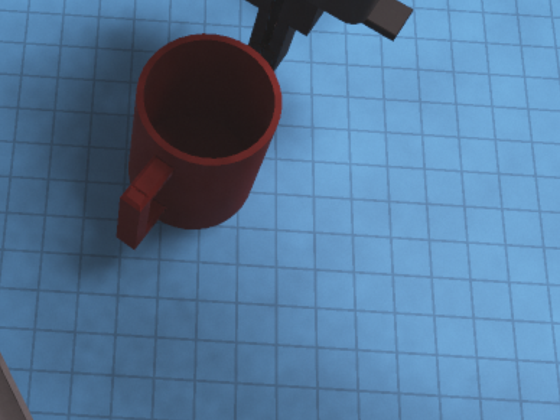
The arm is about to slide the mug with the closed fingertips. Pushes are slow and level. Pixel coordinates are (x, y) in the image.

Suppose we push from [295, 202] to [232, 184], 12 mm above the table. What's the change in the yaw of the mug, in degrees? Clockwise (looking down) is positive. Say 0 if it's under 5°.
0

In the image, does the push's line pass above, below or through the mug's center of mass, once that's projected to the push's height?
Through it

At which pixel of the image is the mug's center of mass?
[191, 149]

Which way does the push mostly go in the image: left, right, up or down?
left
